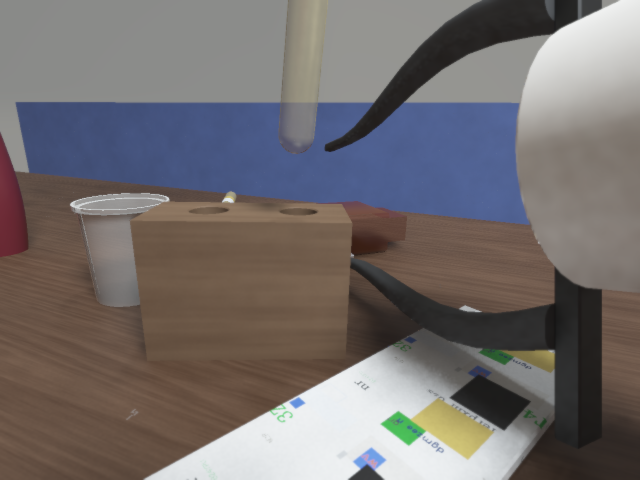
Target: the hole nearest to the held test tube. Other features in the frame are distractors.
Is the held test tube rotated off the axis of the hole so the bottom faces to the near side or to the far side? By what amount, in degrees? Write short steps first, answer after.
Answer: If it were straight, the held test tube would be seen about 86° from end-on
It's seen about 83° from end-on
Its rear end leans 86 - 83 = 3° to the near side, so its bottom points to the far side
So: Far side, 3°
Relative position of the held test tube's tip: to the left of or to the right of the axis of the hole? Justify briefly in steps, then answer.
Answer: Bottom at (294, 153), hole at (298, 210)
Gap along the axis ≈ 20.2 mm
Pushed straight in, it lands at (294, 217)
Its miss has a component of 4.0 px left
Scale that way ≈ 3.0 px/mm
Offset = 4.0 / 3.0 = 1.3 mm
So: Left
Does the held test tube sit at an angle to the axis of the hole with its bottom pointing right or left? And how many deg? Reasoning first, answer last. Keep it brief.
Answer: Bottom at (294, 153)
30 mm back along its center line: (304, 44)
If it were straight, that would be at (295, 44)
The difference has a component of 8.9 px right
At about 3.57 px/mm, that's 8.9 / 3.57 = 2.5 mm
Its rear end leans asin(2.5 / 30) = 5° that way, so its bottom points left
So: Left, 5°
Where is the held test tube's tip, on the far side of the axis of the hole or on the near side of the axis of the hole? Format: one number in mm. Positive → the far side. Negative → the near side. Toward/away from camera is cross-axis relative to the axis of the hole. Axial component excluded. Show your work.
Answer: Bottom at (294, 153), hole at (298, 210)
Gap along the axis ≈ 20.2 mm
Pushed straight in, it lands at (294, 217)
Its miss has a component of 6.8 px to the near side
Scale that way ≈ 0.67 px/mm
Offset = 6.8 / 0.67 = 10.1 mm
So: -10.1
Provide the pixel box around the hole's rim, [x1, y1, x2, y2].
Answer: [279, 207, 317, 215]
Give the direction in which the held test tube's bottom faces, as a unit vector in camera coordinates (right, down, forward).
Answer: [-0.11, 0.94, 0.33]
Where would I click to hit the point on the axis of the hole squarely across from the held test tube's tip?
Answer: (299, 151)
